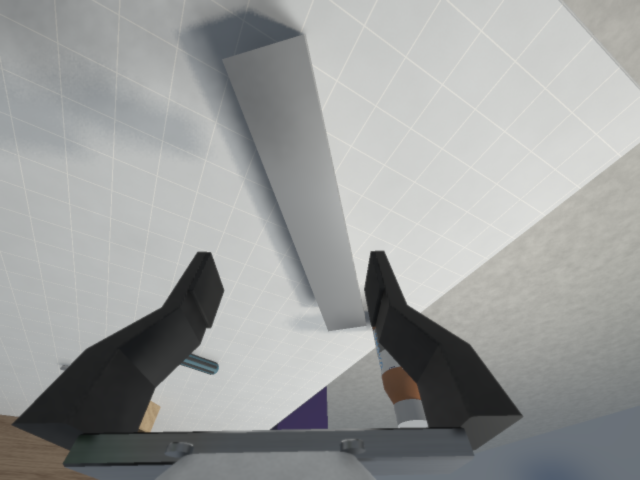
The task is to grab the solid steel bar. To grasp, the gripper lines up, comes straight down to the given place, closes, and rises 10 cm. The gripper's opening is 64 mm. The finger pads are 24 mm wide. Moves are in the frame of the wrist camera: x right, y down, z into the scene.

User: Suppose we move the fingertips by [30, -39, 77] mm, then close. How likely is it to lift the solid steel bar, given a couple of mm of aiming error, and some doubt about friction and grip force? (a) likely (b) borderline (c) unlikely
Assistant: c

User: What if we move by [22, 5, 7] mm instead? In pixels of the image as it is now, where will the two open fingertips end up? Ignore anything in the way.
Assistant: [273, 281] and [412, 279]

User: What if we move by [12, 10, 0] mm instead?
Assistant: [247, 296] and [395, 294]

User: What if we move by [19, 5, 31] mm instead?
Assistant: [275, 274] and [390, 273]

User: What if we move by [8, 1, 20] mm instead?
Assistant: [250, 268] and [375, 268]

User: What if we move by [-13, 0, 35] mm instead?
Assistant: [219, 264] and [332, 263]

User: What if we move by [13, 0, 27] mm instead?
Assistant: [263, 265] and [382, 264]

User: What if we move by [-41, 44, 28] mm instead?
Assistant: [163, 346] and [282, 345]
